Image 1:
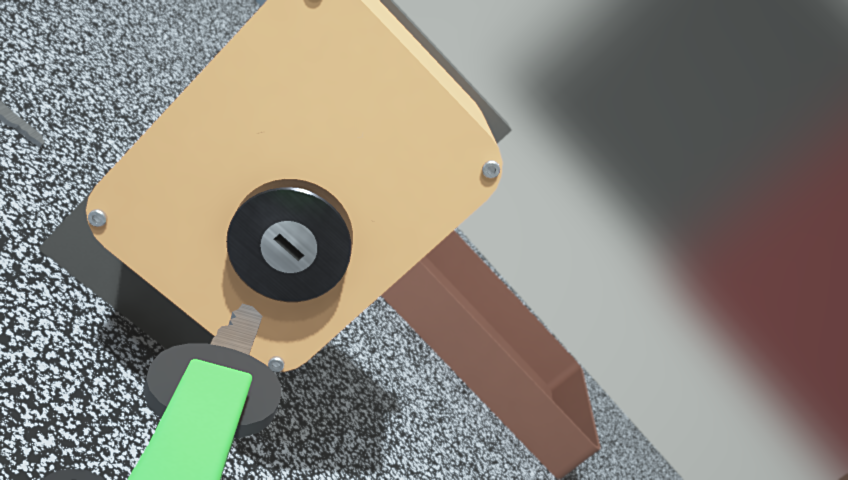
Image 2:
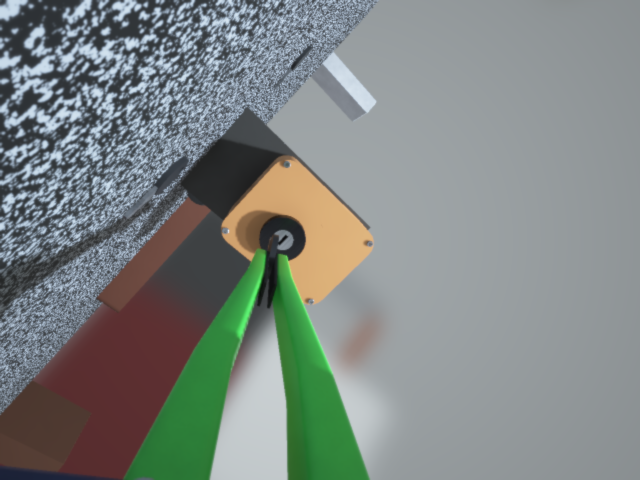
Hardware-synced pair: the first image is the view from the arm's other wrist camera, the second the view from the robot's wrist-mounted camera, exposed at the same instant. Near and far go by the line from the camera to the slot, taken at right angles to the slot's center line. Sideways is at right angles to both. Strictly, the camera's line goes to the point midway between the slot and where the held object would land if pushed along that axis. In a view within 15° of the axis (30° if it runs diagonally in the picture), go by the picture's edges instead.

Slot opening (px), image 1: (289, 247)
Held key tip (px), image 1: (246, 308)
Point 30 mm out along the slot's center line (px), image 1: (270, 301)
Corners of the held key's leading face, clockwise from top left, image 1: (242, 303), (252, 306), (250, 313), (240, 310)
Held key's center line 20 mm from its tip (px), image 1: (228, 354)
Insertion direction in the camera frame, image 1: [-0.03, -0.38, 0.93]
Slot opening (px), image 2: (282, 240)
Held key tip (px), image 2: (271, 239)
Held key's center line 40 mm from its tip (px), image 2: (269, 263)
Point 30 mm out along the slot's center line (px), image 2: (283, 255)
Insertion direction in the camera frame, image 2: [-0.11, -0.30, 0.95]
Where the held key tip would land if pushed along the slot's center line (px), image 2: (271, 230)
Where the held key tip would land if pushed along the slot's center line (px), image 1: (261, 272)
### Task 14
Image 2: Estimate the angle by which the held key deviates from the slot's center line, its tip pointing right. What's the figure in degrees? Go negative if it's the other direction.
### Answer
0.0
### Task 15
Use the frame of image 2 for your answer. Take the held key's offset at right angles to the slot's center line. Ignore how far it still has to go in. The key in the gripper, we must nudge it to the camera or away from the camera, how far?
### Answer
Away from the camera, 6.8 mm.
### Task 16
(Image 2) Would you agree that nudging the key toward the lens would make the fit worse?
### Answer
Yes
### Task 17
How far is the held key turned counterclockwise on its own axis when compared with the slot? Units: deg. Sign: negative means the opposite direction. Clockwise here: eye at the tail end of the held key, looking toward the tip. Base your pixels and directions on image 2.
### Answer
27.1
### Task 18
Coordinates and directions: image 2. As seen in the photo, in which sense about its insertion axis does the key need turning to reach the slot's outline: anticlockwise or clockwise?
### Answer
clockwise
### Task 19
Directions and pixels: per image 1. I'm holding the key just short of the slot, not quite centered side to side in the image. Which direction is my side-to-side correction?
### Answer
Rightward.
